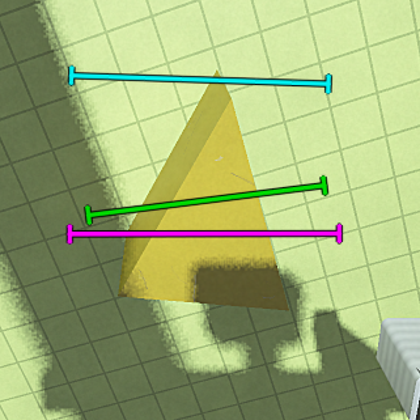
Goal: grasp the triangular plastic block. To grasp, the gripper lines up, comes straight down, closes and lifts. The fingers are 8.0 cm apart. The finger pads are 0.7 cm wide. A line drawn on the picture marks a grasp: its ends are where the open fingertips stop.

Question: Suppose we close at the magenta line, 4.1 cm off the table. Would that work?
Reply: Yes.
